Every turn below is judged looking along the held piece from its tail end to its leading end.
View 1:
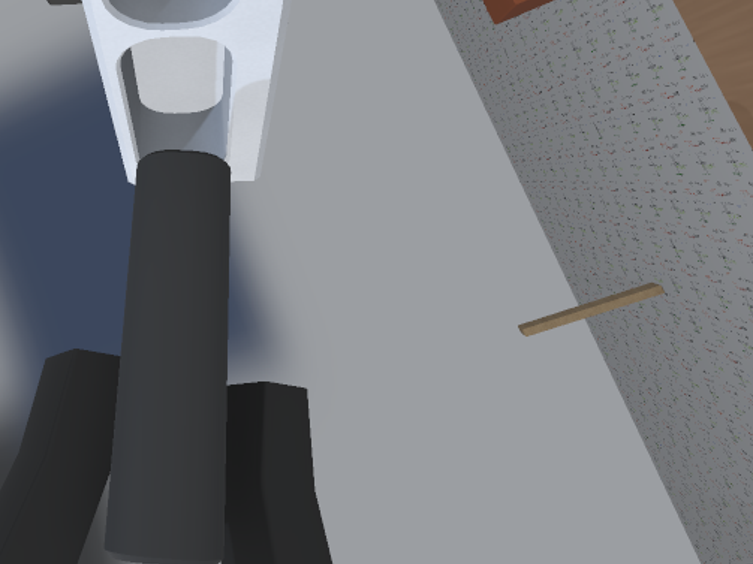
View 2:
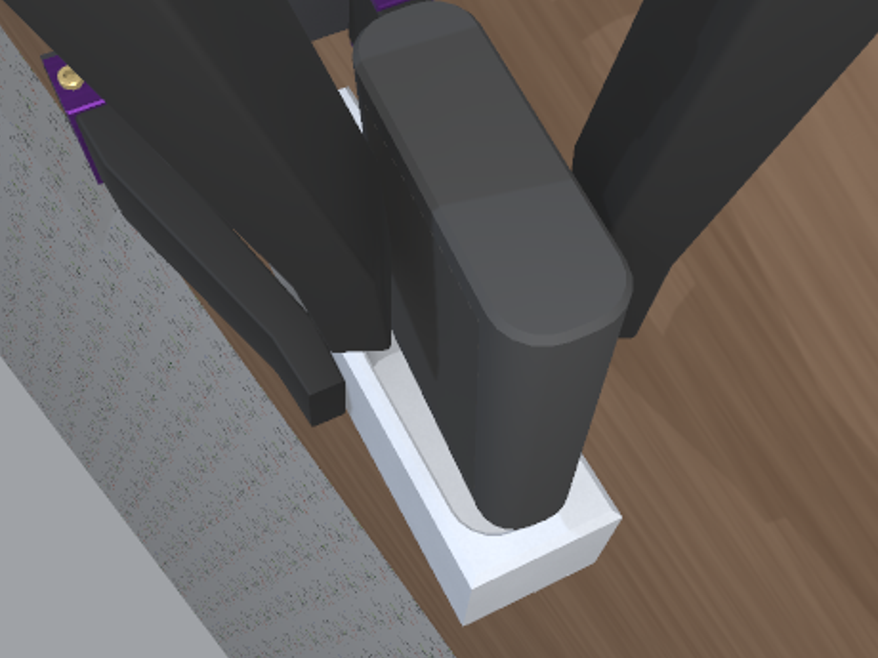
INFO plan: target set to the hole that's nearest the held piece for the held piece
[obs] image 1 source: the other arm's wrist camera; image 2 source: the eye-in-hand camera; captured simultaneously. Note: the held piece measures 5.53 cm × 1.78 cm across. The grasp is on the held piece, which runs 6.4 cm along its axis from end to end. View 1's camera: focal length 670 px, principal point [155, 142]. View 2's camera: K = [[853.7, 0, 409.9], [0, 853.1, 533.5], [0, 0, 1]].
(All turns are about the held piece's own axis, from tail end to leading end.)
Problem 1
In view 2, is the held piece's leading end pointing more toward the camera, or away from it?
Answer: away
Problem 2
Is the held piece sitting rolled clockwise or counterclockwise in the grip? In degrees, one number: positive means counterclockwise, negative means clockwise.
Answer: 22.8
